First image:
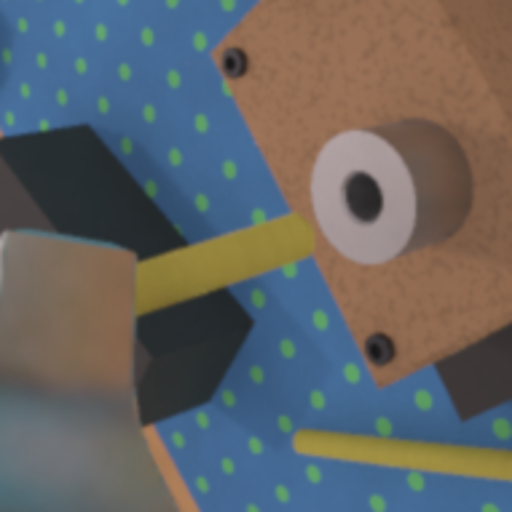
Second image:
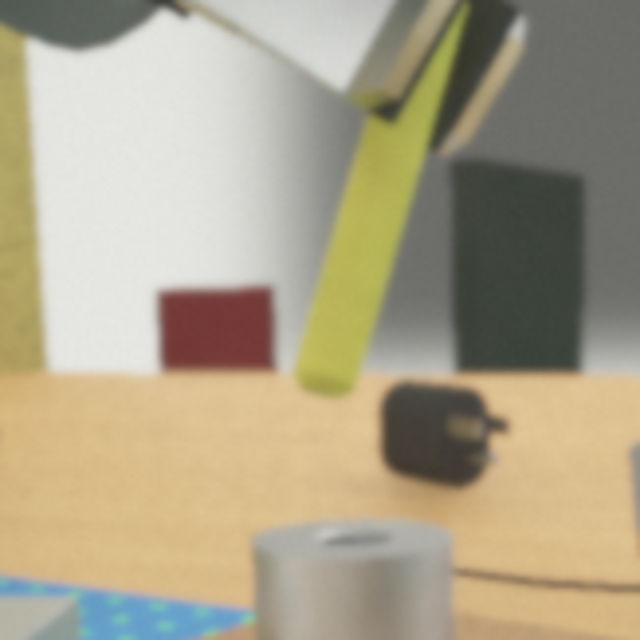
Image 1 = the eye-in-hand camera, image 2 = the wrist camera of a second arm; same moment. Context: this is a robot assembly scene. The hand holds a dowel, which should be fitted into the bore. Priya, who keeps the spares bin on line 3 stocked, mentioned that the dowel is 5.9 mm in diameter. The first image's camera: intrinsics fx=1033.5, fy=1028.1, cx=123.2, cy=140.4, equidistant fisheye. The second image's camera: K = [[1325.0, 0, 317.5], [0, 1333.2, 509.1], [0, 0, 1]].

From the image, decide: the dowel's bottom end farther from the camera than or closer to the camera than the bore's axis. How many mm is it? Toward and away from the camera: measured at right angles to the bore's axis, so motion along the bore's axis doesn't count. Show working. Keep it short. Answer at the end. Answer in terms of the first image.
The first image: tip at [308, 232], bore at [361, 198]
The second image: tip at [319, 392], bore at [352, 537]
Let g be the gap along the axis, d the offset away from the first image's camera, and s the offset downward in the first image
s ≈ 2.4 mm
In the first image it looks 7.5 mm out along the axis: 0.66 g + 0.75 d - 0.01 s = 7.5
In the second image it looks 12.9 mm out along the axis: 0.98 g + 0.11 d + 0.16 s = 12.9
Solving: g = 12.9 mm, d = -1.3 mm
=> 1.3 mm closer

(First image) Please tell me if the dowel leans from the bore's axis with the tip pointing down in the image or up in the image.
up

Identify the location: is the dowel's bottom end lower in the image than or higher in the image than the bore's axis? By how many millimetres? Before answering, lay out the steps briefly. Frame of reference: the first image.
Tip at [308, 232], bore at [361, 198]
Gap along the axis ≈ 12.9 mm
Pushed straight in, it lands at [373, 213]
Its miss has a component of 17.8 px down in the image
Scale that way ≈ 7.5 px/mm
Offset = 17.8 / 7.5 = 2.4 mm
=> 2.4 mm lower

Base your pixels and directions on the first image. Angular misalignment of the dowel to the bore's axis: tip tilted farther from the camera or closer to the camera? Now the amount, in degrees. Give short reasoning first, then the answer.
If it were straight, the dowel would be seen about 45° from end-on
It's seen about 69° from end-on
Its tail end leans 69 - 45 = 24° farther from the camera, so its tip points closer to the camera
=> 24 deg closer
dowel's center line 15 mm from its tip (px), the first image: [196, 269]
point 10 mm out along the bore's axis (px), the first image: [311, 212]
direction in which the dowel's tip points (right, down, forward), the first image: [0.94, -0.27, 0.22]
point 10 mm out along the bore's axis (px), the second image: [349, 426]
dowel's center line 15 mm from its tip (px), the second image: [366, 234]
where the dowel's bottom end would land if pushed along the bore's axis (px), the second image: [324, 535]

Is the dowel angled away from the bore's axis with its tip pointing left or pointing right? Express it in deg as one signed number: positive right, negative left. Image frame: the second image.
-18

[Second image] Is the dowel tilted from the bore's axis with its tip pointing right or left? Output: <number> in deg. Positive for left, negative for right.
18

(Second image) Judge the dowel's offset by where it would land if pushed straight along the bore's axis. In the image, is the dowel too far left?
Yes
